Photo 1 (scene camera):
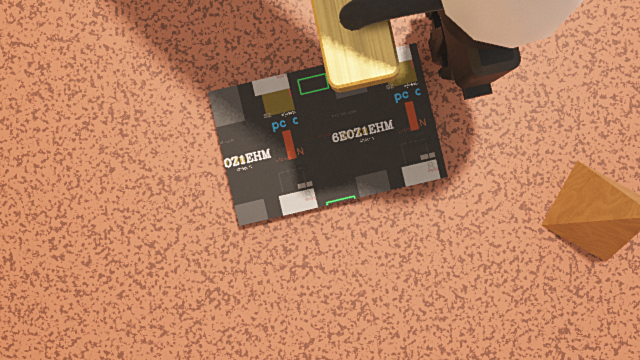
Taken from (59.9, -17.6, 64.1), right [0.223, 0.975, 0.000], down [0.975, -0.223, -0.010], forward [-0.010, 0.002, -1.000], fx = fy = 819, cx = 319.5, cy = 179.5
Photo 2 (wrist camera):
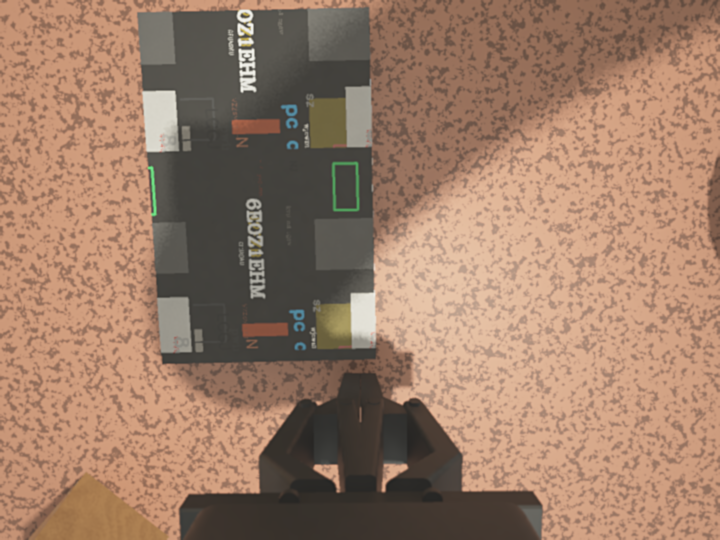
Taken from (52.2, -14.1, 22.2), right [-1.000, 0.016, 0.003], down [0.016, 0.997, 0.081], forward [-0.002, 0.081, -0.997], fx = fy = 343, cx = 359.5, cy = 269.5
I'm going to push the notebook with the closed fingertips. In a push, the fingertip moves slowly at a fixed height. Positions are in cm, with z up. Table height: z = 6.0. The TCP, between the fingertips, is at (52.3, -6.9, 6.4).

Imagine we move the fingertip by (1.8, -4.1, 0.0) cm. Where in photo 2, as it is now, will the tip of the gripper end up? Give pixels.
(320, 307)

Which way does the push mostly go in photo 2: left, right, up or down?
up

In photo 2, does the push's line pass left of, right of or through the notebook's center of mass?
Through it

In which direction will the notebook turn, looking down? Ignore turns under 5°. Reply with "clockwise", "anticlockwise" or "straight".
straight

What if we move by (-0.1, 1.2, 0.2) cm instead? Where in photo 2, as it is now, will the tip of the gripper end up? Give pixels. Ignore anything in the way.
(362, 418)

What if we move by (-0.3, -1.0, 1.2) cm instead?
(365, 382)

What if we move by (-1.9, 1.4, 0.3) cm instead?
(401, 423)
